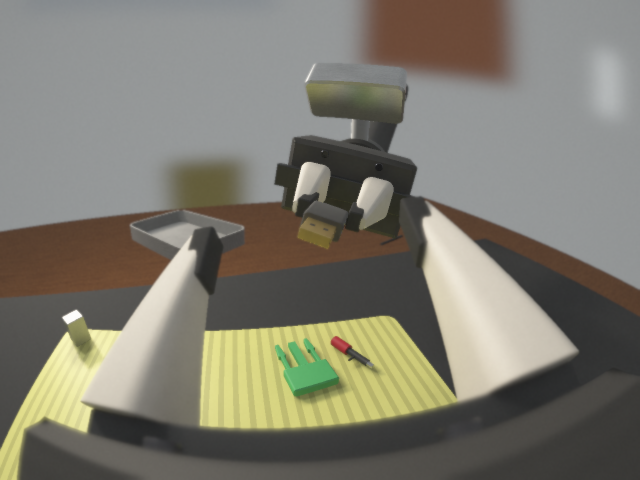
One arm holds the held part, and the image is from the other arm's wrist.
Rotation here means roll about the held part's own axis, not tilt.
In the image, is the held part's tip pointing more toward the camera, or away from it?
Toward
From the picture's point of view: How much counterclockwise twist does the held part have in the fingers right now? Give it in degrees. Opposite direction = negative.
-5
